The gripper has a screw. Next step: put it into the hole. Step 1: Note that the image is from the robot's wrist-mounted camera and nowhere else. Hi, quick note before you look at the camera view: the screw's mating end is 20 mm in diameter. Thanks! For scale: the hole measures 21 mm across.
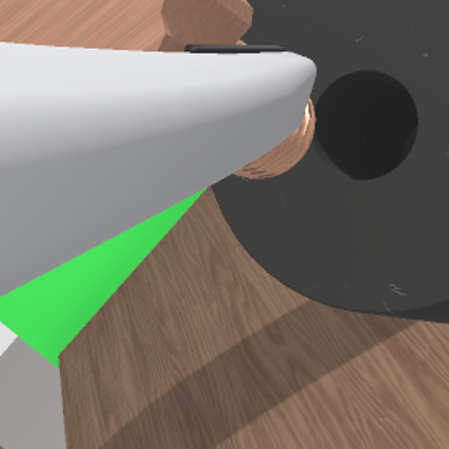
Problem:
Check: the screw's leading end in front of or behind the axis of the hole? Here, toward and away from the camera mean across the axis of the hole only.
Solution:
Behind

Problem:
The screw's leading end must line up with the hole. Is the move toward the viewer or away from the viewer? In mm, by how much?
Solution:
Toward, 5 mm

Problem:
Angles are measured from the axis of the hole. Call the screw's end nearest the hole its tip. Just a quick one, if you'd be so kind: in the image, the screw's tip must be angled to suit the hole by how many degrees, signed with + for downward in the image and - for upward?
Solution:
-4°

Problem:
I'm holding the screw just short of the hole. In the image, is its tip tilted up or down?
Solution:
Down

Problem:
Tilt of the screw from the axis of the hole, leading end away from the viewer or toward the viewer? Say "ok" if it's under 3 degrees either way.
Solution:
Away

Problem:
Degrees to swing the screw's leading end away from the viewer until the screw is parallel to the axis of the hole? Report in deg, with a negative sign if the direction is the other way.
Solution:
-5

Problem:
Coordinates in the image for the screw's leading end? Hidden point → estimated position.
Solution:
(262, 124)

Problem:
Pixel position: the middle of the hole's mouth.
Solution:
(362, 124)

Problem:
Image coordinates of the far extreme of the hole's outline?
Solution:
(315, 106)

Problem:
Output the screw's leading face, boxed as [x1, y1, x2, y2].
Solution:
[214, 74, 313, 175]

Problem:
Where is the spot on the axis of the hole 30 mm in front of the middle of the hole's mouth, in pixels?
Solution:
(289, 93)

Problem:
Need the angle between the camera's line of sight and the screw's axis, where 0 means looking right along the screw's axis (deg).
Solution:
25 degrees

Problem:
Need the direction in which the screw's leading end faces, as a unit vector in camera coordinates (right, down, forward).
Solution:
[0.55, 0.26, 0.79]

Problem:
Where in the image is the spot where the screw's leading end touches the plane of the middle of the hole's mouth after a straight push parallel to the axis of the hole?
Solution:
(326, 147)
